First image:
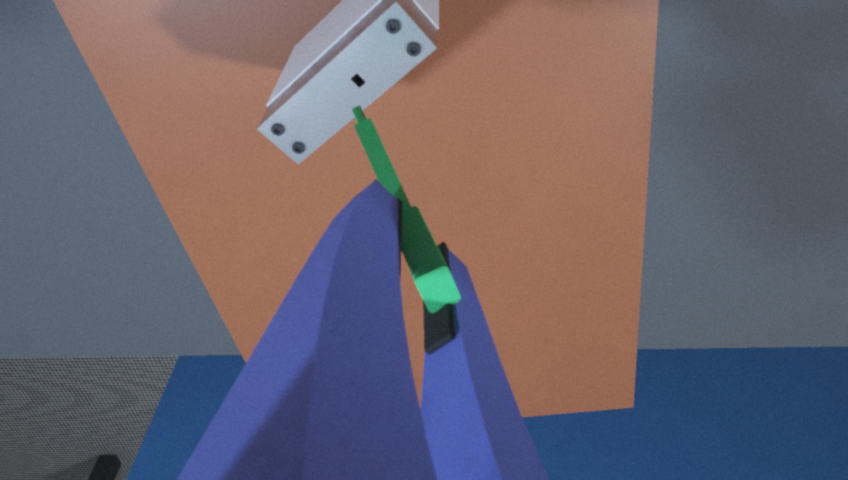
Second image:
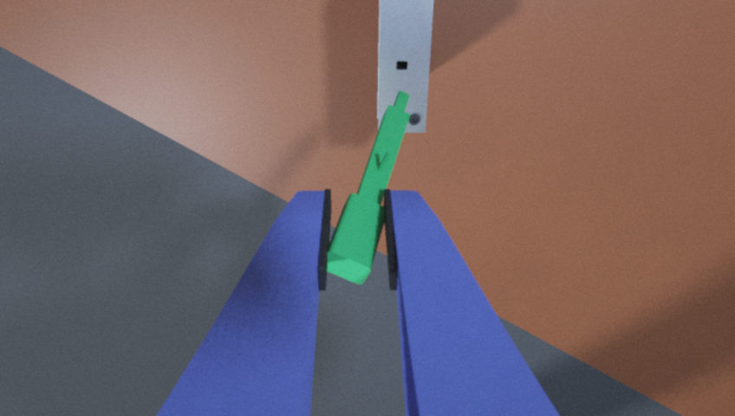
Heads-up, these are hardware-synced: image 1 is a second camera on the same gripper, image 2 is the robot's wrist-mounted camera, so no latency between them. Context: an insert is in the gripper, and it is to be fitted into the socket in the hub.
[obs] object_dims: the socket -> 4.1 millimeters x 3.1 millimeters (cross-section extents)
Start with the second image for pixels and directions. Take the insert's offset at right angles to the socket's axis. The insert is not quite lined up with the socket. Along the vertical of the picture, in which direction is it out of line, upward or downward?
Downward
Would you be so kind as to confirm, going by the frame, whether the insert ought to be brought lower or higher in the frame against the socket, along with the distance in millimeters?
Higher, 3.5 mm
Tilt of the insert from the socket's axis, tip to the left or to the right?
Right
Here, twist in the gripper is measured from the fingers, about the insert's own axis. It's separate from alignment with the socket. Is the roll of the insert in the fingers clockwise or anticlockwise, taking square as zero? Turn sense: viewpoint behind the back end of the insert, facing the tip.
Clockwise
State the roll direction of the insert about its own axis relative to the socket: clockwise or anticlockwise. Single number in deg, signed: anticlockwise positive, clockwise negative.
-22
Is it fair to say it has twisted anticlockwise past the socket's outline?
No
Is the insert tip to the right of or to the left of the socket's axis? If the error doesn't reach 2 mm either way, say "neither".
neither
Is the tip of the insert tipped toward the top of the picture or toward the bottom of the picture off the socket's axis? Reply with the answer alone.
Up
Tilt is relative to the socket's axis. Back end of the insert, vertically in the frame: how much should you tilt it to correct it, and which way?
13°, up
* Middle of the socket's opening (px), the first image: (358, 80)
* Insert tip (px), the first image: (358, 112)
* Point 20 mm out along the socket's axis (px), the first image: (351, 109)
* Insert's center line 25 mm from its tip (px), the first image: (377, 155)
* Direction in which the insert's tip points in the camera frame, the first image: [-0.28, -0.59, 0.76]
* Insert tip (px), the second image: (403, 95)
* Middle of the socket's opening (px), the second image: (401, 65)
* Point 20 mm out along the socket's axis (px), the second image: (403, 79)
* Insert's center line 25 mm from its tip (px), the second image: (389, 137)
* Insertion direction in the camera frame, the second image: [0.03, -0.48, 0.88]
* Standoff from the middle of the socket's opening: 26.2 mm
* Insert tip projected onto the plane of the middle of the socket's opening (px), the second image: (401, 75)
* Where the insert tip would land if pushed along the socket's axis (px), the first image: (366, 74)
